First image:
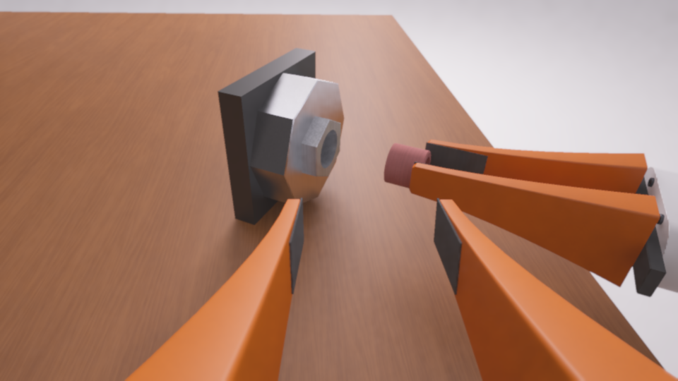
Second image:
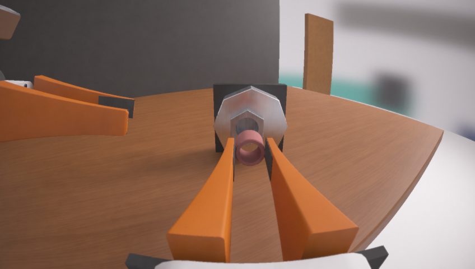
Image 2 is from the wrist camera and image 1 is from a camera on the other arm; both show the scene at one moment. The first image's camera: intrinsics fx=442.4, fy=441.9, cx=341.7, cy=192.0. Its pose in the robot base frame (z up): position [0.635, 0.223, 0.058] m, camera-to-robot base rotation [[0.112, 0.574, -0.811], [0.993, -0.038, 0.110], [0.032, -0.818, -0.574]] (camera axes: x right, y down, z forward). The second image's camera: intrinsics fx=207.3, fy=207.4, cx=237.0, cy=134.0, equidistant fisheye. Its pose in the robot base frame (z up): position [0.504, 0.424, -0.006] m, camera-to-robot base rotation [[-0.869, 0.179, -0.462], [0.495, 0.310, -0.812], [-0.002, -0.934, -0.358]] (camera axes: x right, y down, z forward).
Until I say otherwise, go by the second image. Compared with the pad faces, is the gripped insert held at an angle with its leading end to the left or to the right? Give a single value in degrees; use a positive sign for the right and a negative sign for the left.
0
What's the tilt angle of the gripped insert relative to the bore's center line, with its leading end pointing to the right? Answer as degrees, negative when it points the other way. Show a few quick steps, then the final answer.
Leading end at (249, 142)
20 mm back along its center line: (250, 152)
If it were straight, that would be at (250, 152)
The difference has a component of 0.1 px to the left
At about 1.25 px/mm, that's 0.1 / 1.25 = 0.1 mm
Its tail end leans asin(0.1 / 20) = 0° that way
So: 0
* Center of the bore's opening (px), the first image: (329, 149)
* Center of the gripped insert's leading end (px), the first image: (390, 162)
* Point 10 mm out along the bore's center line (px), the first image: (343, 152)
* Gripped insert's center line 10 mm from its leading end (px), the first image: (406, 166)
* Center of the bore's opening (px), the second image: (247, 128)
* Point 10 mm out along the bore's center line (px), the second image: (247, 131)
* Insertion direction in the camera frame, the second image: [0.01, -0.36, 0.93]
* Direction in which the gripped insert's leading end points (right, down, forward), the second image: [0.02, -0.35, 0.93]
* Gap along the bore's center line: 40.7 mm
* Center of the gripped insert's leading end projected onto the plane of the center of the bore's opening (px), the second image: (247, 127)
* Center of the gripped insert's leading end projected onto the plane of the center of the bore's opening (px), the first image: (329, 147)
